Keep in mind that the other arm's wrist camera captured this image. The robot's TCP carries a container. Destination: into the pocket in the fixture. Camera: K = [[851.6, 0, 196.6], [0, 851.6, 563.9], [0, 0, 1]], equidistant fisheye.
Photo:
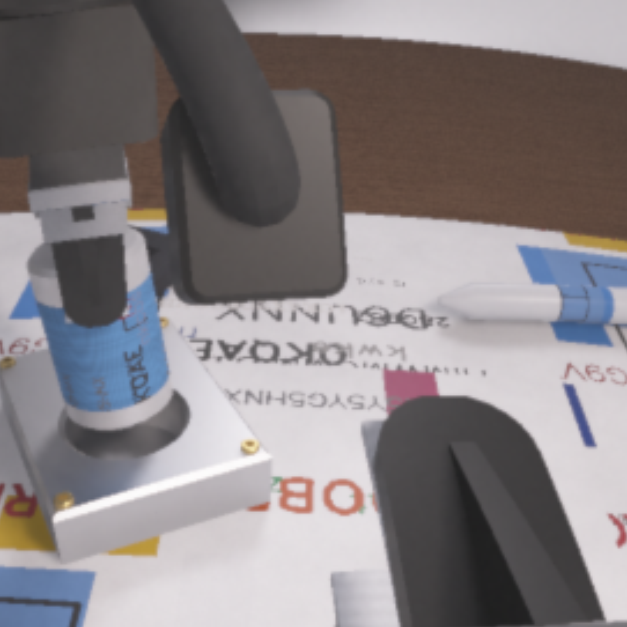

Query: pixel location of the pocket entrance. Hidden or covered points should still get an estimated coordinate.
[124, 416]
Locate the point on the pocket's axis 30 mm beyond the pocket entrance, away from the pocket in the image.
[115, 345]
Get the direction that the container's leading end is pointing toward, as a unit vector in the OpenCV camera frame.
[0.14, 0.70, 0.70]
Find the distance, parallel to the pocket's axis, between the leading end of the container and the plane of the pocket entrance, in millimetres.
4.7 mm
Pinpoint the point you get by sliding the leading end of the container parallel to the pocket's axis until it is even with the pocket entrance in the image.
[121, 412]
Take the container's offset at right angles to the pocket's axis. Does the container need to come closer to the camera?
Yes.
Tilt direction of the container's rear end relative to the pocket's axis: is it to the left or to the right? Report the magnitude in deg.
Left, 5°
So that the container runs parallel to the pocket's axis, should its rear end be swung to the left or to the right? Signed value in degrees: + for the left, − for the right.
-5
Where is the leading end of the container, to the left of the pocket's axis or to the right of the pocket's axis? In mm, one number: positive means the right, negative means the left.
-0.7
